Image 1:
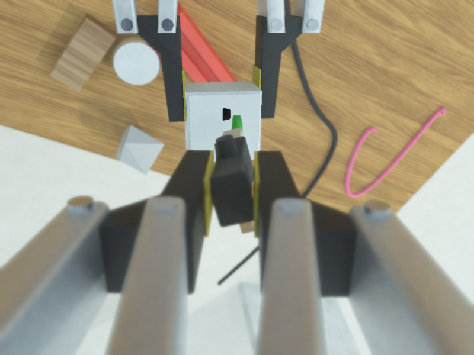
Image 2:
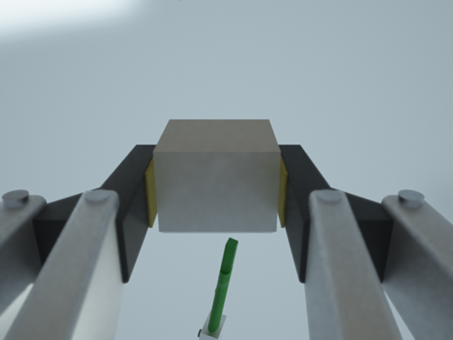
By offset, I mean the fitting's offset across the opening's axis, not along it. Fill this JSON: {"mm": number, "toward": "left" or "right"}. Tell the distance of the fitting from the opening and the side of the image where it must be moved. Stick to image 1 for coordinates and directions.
{"mm": 3.2, "toward": "left"}

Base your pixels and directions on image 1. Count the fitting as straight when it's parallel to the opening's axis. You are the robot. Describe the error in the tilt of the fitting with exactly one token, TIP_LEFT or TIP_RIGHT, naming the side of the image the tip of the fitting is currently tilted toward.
TIP_RIGHT

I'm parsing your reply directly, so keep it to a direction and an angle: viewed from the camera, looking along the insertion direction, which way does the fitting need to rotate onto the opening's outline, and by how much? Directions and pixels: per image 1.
clockwise 15°
